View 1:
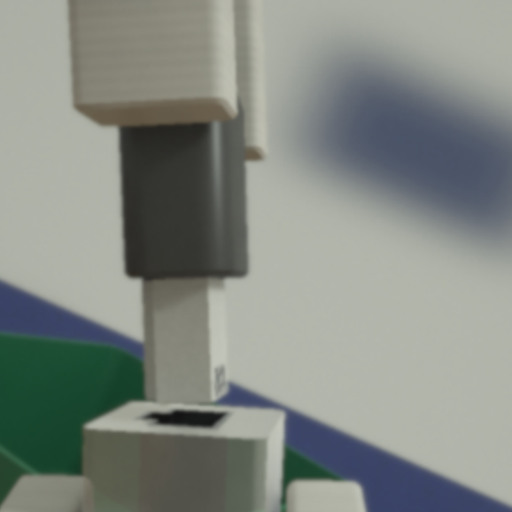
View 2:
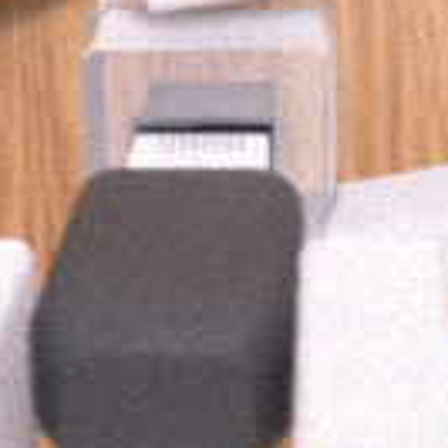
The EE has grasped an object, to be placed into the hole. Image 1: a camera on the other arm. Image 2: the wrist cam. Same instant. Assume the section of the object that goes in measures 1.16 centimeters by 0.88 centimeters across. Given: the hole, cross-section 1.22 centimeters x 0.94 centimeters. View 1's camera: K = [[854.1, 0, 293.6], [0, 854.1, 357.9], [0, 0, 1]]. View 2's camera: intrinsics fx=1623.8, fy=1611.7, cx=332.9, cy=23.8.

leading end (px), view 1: [194, 398]
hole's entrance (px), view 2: [205, 162]
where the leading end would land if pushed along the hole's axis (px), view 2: [205, 160]
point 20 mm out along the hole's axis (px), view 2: [190, 240]
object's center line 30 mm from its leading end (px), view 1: [185, 154]
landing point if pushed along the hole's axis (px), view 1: [193, 418]
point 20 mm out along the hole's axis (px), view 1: [198, 257]
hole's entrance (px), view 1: [192, 418]
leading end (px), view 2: [204, 169]
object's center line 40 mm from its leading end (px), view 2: [159, 401]
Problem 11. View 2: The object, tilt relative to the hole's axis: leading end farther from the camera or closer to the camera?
closer
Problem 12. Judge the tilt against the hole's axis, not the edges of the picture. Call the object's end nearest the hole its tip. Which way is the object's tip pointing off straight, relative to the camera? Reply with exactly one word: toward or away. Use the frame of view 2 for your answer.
toward
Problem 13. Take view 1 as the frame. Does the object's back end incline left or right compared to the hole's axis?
left
